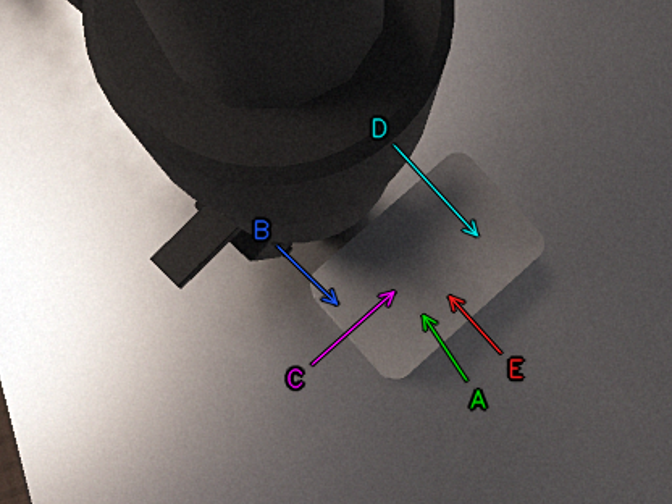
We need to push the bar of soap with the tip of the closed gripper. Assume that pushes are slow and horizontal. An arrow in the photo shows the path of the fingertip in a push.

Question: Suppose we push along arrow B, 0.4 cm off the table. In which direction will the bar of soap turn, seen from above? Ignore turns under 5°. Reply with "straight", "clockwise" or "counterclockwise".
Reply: counterclockwise
